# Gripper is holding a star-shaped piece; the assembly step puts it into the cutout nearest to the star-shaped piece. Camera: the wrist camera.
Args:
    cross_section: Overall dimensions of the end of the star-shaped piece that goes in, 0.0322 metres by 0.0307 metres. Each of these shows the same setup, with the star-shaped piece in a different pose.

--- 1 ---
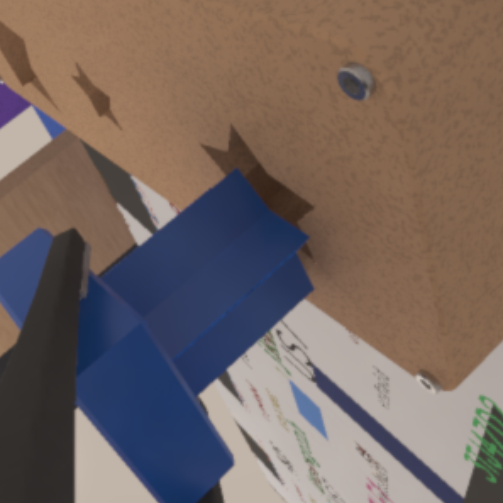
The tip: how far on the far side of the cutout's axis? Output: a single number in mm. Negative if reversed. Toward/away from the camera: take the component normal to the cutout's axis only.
7.1
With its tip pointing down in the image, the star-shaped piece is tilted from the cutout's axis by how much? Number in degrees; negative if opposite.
0
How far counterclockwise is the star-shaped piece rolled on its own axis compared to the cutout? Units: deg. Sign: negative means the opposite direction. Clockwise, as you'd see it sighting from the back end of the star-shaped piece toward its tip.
6
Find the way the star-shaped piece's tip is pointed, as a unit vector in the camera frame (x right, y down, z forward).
[0.76, -0.60, 0.23]
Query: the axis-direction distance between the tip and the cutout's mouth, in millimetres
2.1 mm

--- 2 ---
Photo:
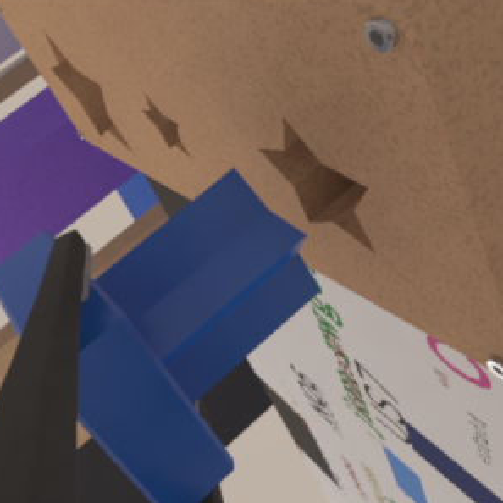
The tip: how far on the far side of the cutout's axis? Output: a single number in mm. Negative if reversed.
0.0
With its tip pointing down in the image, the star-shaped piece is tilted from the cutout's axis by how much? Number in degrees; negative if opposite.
0
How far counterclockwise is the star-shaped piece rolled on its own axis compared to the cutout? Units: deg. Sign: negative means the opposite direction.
0
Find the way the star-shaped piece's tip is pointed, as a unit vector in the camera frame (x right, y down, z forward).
[0.77, -0.61, 0.18]
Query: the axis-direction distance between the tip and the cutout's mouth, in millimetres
14.3 mm
